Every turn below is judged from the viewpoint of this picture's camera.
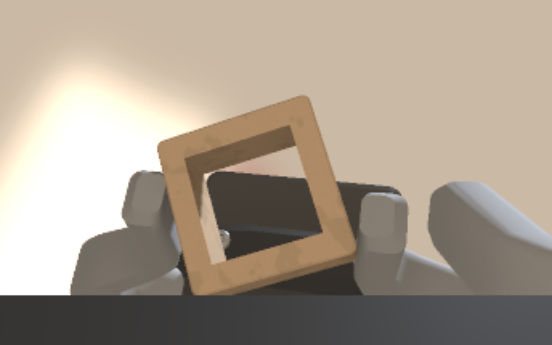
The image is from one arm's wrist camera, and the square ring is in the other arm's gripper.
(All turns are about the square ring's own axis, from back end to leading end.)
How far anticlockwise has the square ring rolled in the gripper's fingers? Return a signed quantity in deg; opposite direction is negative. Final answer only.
22.2
